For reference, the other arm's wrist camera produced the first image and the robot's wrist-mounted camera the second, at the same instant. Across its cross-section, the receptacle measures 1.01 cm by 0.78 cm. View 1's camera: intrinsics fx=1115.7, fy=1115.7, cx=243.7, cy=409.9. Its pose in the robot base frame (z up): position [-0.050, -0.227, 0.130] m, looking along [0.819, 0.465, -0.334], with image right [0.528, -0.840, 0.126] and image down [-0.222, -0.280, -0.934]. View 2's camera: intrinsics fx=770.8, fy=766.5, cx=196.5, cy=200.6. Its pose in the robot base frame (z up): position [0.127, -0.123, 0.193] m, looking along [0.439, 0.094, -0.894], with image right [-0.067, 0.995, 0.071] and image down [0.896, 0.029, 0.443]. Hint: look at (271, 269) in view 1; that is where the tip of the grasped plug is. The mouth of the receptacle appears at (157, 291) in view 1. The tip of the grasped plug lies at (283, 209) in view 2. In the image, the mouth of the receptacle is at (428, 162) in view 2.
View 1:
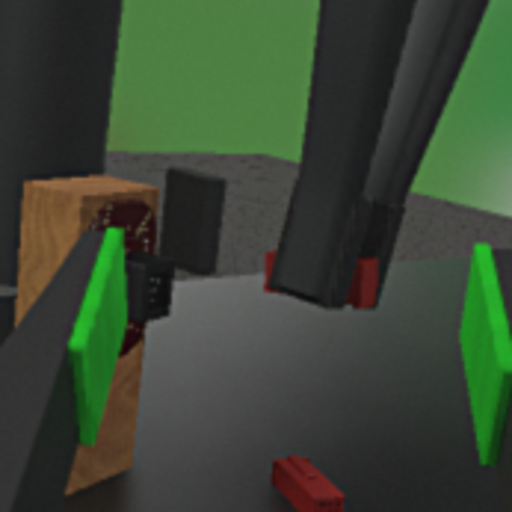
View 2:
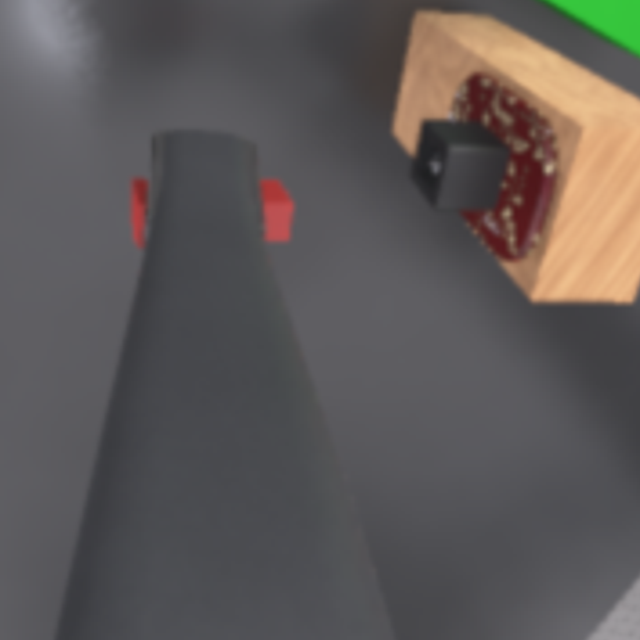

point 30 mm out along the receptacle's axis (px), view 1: (255, 319)
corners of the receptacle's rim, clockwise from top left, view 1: (150, 274), (168, 270), (164, 307), (147, 312)
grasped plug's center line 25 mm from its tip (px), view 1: (362, 283)
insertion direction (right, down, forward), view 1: [-0.84, -0.28, 0.47]
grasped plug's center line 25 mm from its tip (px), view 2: (145, 211)
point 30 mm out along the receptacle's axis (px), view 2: (276, 157)
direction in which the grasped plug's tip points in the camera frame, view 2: [0.98, -0.01, 0.18]
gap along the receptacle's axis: 30 mm
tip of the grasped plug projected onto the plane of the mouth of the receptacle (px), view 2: (444, 213)
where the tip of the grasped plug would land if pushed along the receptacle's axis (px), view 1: (173, 244)
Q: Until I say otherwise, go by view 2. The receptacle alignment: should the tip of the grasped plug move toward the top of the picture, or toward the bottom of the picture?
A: up
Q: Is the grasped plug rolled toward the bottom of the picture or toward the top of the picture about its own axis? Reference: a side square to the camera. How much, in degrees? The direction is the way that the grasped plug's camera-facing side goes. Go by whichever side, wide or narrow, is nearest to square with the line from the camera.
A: Can't tell exactly from this view: somewhere between 6° down and 38° down. I'd look again from closer, or from another side.
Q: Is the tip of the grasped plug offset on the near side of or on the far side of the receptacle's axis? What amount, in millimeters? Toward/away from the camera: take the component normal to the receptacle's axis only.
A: near side, 9 mm
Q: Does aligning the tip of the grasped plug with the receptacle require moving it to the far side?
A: yes
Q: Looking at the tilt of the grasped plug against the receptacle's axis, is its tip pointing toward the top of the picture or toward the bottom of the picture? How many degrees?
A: up, 2°
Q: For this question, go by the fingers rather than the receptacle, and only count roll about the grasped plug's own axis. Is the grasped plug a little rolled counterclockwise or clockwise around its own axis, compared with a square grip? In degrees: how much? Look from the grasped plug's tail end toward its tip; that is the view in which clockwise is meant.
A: counterclockwise, 9°
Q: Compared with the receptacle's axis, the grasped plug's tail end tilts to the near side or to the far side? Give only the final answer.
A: near side
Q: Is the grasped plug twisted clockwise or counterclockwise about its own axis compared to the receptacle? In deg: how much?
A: 0°
